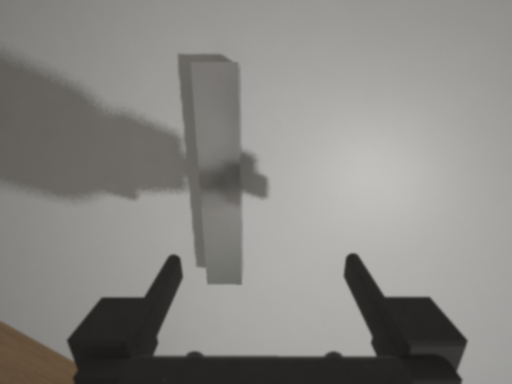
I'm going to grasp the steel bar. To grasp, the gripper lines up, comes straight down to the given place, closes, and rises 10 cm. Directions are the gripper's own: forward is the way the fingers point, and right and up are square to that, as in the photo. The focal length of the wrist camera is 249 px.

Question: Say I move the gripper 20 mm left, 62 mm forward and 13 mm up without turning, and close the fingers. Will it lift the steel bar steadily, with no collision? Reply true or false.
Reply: true
